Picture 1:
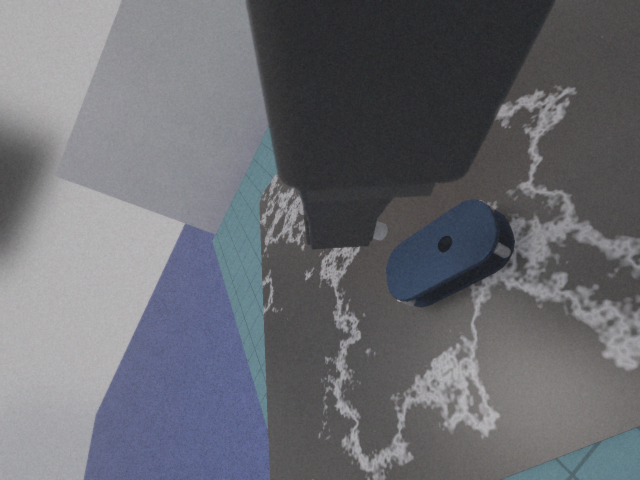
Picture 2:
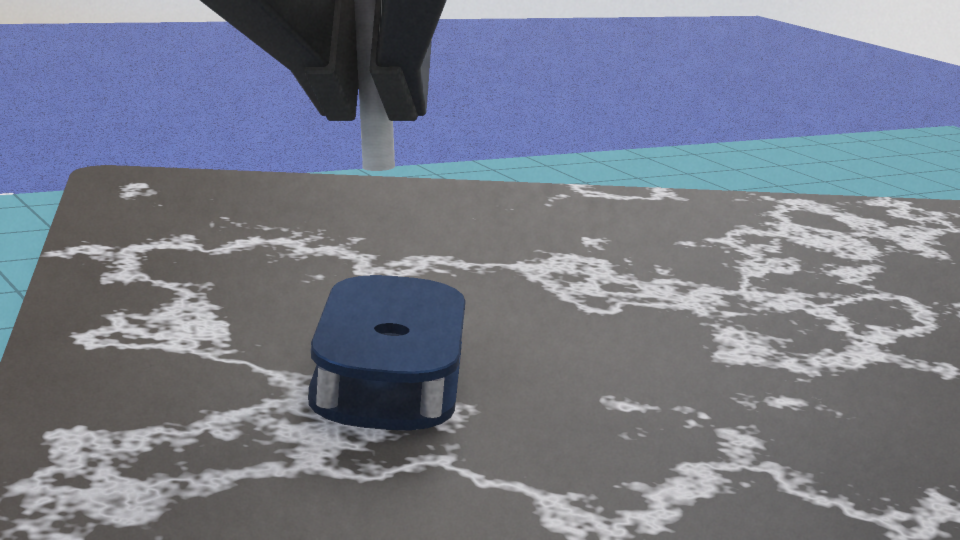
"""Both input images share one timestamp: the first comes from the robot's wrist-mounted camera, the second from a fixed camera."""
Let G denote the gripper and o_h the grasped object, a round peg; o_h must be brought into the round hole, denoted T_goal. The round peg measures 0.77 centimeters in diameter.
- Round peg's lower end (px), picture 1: (381, 231)
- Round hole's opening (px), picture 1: (444, 244)
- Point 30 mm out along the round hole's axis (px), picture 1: (401, 222)
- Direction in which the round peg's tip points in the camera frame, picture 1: [0.80, 0.24, 0.55]
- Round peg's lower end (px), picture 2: (378, 167)
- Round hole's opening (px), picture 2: (391, 329)
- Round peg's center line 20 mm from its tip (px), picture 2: (374, 83)
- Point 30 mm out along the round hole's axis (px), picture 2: (400, 211)
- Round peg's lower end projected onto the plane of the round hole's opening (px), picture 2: (368, 319)
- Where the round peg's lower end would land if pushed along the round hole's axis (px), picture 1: (439, 259)
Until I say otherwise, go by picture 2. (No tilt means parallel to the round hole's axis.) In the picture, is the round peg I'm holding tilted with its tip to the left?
No
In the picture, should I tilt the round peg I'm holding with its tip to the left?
Yes
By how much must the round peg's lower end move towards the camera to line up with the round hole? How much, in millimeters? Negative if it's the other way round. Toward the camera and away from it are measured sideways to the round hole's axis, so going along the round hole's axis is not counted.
6
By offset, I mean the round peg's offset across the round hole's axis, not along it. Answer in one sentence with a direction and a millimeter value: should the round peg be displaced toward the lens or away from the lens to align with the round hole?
It should be displaced 6 mm toward the lens.
